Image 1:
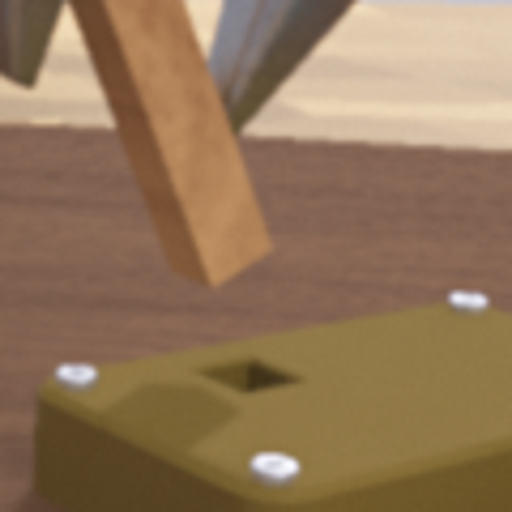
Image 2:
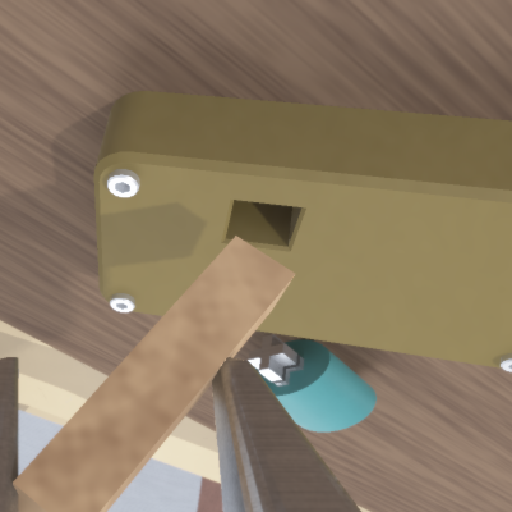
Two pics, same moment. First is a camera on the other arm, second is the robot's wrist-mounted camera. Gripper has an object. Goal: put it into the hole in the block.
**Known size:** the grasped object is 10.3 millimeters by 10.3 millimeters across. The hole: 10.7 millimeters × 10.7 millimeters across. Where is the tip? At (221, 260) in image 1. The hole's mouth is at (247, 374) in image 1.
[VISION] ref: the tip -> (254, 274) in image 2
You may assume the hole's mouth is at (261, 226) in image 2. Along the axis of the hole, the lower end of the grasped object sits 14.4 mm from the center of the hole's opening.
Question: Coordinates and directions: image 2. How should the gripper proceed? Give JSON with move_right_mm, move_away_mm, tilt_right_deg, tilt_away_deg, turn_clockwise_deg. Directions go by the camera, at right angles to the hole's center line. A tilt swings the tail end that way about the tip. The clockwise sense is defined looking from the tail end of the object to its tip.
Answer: {"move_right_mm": 0.1, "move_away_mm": 6.5, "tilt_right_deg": 25, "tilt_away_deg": 9, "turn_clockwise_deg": -8}
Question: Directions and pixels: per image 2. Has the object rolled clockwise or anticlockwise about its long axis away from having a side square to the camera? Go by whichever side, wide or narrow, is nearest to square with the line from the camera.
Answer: Anticlockwise
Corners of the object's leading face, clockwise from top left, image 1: (171, 271), (229, 233), (272, 249), (213, 288)
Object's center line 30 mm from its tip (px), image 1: (148, 62)
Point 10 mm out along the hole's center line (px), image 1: (254, 303)
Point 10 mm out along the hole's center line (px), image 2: (254, 275)
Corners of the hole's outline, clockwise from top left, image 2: (233, 202), (301, 209), (287, 249), (224, 241)
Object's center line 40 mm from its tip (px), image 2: (93, 461)
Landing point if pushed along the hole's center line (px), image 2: (264, 201)
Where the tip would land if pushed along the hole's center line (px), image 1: (211, 361)
